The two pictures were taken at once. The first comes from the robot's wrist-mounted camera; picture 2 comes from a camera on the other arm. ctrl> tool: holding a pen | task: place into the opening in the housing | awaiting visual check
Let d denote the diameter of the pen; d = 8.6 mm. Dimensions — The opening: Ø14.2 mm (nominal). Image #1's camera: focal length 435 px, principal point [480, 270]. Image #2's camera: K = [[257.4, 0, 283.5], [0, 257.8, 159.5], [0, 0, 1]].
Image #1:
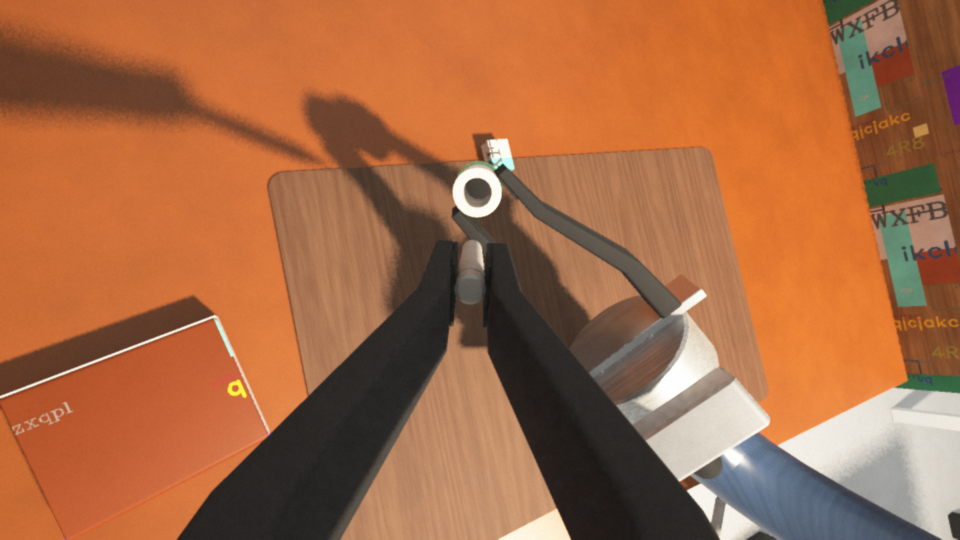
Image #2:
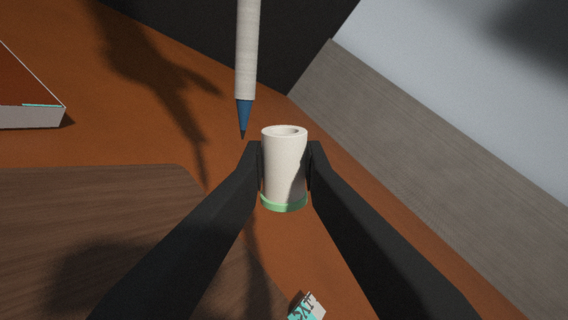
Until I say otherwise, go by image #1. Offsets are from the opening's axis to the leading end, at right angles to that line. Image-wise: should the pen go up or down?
Up

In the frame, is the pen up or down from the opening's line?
It's down from the line in the frame.

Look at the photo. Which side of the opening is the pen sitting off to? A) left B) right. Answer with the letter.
A

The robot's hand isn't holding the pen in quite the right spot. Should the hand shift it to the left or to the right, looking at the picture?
It should shift it to the right.

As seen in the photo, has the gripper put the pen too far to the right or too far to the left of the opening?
It has put it too far to the left.

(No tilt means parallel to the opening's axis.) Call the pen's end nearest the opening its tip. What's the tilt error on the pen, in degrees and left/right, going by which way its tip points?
2° left

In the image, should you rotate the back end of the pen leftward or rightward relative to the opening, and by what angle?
Leftward, 2°

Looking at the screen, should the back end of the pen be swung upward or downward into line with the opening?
downward

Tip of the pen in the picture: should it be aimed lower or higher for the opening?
higher
